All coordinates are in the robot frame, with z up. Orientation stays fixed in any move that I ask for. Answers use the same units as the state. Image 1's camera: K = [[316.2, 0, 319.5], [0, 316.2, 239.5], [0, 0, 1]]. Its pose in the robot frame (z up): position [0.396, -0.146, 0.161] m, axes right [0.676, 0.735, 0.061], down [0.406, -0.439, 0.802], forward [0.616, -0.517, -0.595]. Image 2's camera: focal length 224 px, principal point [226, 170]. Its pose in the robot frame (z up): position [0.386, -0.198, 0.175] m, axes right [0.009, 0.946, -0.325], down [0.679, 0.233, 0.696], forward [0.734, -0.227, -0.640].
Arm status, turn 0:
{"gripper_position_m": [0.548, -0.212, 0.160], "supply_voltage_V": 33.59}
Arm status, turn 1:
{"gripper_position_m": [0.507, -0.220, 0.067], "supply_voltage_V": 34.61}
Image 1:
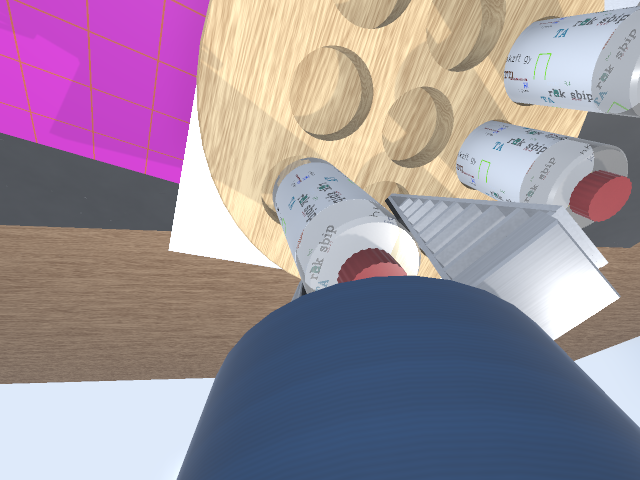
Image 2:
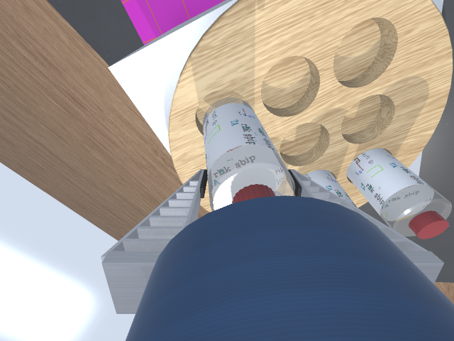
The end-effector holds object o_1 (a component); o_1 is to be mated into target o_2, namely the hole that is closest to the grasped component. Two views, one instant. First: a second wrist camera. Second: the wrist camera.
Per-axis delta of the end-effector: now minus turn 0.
[-0.041, -0.008, -0.093]
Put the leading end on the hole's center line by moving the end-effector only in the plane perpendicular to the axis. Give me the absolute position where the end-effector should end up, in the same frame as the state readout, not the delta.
[0.504, -0.225, 0.069]
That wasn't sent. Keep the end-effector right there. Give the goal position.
[0.507, -0.220, 0.067]
